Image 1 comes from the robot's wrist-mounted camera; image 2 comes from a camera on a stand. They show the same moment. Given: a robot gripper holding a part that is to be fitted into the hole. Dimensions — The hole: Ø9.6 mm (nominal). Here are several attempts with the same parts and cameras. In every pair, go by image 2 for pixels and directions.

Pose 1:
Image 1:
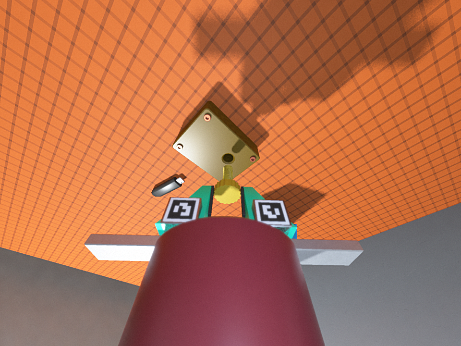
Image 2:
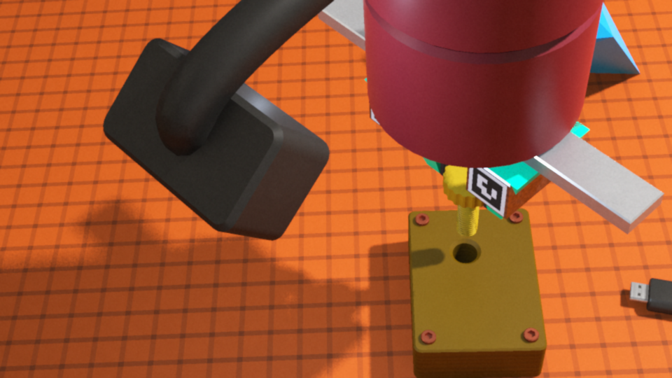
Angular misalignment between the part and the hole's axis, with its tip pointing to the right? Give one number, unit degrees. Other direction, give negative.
0
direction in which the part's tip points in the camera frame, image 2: [0.06, 0.63, 0.77]
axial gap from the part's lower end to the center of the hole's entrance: 14.3 mm

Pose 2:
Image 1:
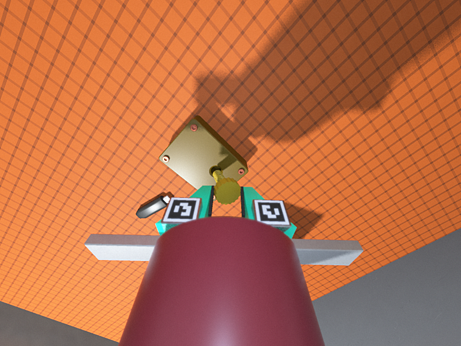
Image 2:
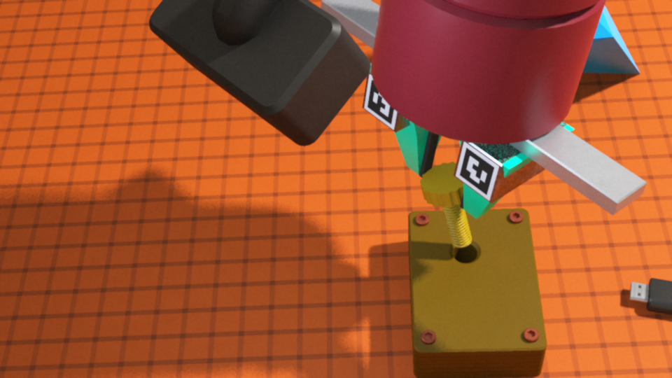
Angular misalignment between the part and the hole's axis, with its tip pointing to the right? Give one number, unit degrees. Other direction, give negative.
14
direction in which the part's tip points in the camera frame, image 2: [0.27, 0.78, 0.57]
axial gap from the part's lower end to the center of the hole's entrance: 5.7 mm

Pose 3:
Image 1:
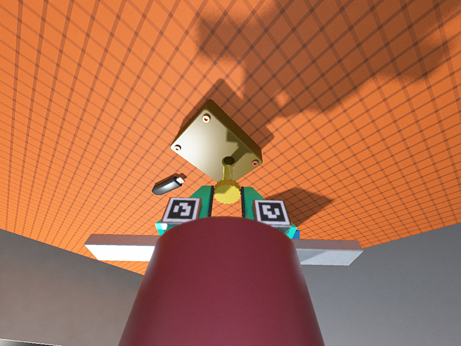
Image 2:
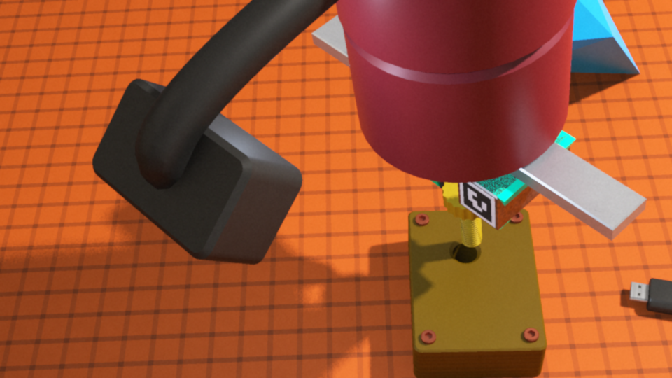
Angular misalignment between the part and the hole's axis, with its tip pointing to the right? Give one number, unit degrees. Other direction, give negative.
5
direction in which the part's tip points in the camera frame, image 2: [0.14, 0.63, 0.76]
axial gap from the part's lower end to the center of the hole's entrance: 4.9 mm

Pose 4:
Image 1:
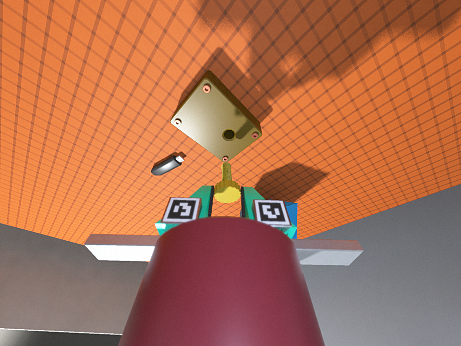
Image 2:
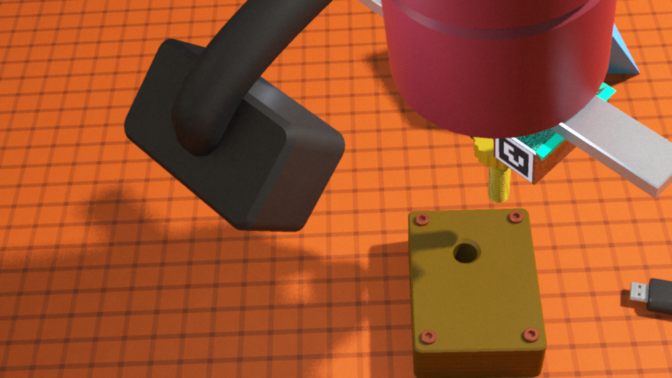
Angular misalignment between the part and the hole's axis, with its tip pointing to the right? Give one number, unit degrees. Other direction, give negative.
2
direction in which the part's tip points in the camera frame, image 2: [0.09, 0.66, 0.75]
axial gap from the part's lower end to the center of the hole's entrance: 22.5 mm
